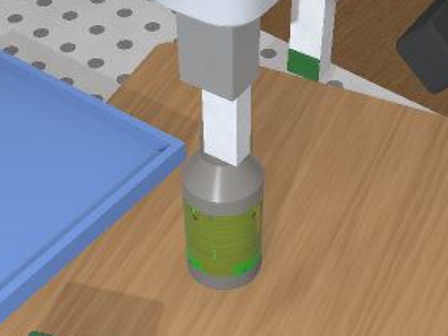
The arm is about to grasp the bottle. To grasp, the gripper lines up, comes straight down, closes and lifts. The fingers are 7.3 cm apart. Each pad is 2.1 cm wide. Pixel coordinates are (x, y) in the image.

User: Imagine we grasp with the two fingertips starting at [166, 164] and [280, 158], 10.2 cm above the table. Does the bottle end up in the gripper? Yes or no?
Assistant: Yes
